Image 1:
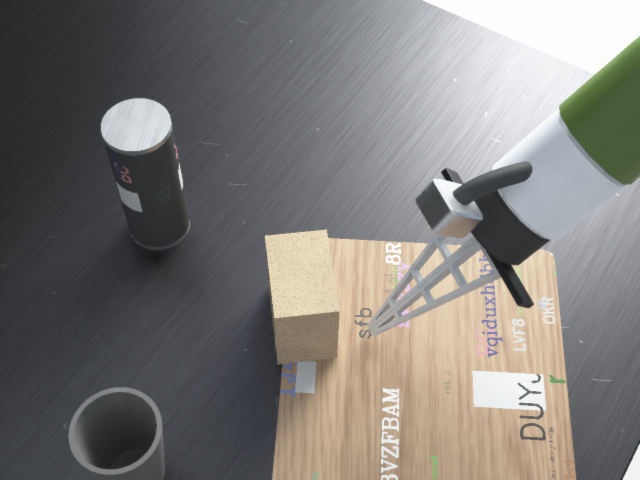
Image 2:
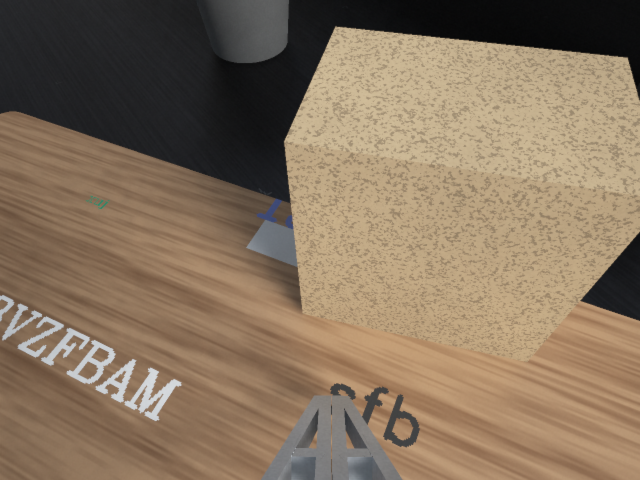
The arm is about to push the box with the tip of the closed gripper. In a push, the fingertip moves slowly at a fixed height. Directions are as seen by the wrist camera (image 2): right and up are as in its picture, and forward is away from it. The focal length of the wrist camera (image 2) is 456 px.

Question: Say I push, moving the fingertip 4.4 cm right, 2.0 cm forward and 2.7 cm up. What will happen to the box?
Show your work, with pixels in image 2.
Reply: The push goes from (331, 404) to (465, 298).
In image 2, it goes mostly right.
The center of mass is at (438, 206). Projected to the push's height, it's at (422, 264).
The push's line passes below the center of mass.
Pushing right, below the center of mass, turns it counterclockwise.
Answer: It slides, and turns counterclockwise by about 20° (seen from above).
